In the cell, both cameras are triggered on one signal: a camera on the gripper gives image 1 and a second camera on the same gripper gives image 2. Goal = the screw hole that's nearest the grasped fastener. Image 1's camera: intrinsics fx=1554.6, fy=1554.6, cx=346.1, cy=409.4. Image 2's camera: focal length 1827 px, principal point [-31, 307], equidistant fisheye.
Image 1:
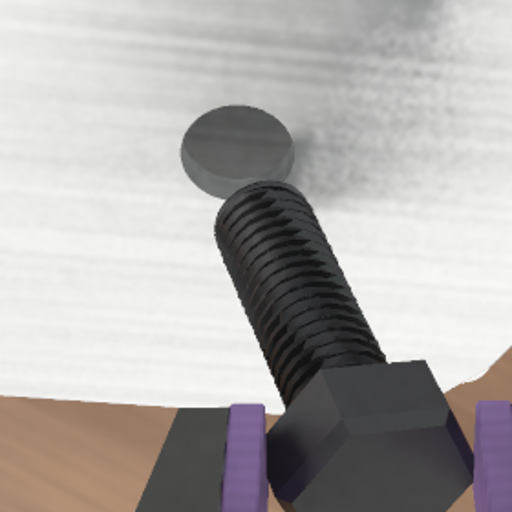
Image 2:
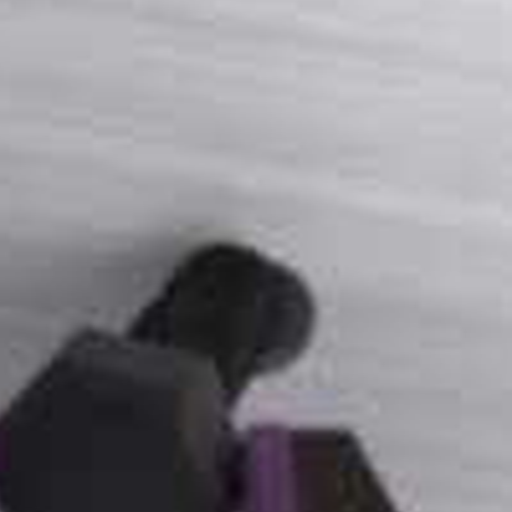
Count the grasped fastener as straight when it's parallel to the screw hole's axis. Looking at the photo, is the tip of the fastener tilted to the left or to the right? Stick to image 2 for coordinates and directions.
To the right.
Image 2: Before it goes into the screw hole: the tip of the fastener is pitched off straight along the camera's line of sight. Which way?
Away from the lens
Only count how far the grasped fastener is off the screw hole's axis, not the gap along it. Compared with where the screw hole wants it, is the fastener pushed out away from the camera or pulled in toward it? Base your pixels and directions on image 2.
Pulled in
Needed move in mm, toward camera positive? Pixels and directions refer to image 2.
-3.4 mm
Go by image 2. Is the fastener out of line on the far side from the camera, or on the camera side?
On the camera side, 3.4 mm.
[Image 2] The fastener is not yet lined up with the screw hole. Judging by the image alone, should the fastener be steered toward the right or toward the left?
Toward the right
